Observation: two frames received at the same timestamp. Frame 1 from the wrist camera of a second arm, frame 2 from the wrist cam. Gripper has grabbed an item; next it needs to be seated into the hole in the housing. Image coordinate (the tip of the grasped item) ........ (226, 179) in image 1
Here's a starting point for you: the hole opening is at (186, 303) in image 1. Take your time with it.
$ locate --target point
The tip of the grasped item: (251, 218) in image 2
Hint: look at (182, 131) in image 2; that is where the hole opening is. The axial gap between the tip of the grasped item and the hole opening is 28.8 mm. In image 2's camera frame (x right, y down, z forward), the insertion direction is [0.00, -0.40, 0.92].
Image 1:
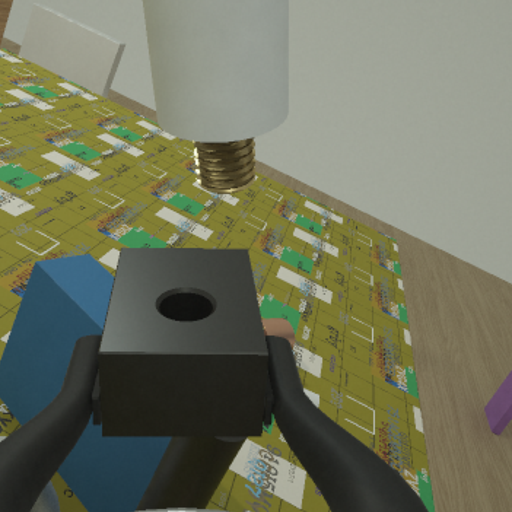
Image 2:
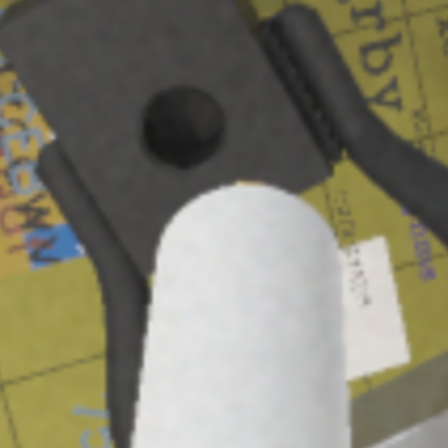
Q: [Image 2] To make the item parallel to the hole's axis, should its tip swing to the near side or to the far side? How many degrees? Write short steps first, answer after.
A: Tip at (251, 218)
30 mm back along its center line: (245, 355)
If it were straight, that would be at (250, 309)
The difference has a component of 47.9 px to the far side
At about 9.24 px/mm, that's 47.9 / 9.24 = 5.2 mm
Its rear end leans asin(5.2 / 30) = 10° that way, so its tip points to the near side
=> far side, 10°

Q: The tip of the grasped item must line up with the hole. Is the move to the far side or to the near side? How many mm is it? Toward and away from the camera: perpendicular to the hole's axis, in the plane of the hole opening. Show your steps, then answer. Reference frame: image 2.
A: Image 2: tip at (251, 218), hole at (182, 131)
Image 1: tip at (226, 179), hole at (186, 303)
Let g be the gap along the axis, d the offset away from image 2's camera, and s the offset to the right in image 2
s ≈ 9.1 mm
In image 2 it looks 8.7 mm out along the axis: 0.26 g + 0.96 d - 0.07 s = 8.7
In image 1 it looks 20.3 mm out along the axis: 0.84 g - 0.46 d - 0.31 s = 20.3
Solving: g = 28.6 mm, d = 2.0 mm
=> near side, 2.0 mm

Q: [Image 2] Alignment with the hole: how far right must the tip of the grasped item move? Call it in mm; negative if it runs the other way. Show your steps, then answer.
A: Tip at (251, 218), hole at (182, 131)
Gap along the axis ≈ 28.8 mm
Pushed straight in, it lands at (251, 151)
Its miss has a component of 69.7 px right
Scale that way ≈ 7.64 px/mm
Offset = 69.7 / 7.64 = 9.1 mm
=> -9.1

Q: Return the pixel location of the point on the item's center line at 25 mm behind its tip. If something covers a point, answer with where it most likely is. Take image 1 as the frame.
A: (217, 29)

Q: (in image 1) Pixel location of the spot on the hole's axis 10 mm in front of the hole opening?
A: (186, 258)

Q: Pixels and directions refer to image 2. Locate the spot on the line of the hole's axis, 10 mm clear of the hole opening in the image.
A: (179, 151)

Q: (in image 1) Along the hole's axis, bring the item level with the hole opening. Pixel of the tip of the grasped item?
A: (220, 324)

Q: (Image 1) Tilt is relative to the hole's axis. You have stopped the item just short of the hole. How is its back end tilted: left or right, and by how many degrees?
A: Left, 5°

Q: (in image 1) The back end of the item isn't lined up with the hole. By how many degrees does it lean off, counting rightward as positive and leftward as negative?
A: -5°
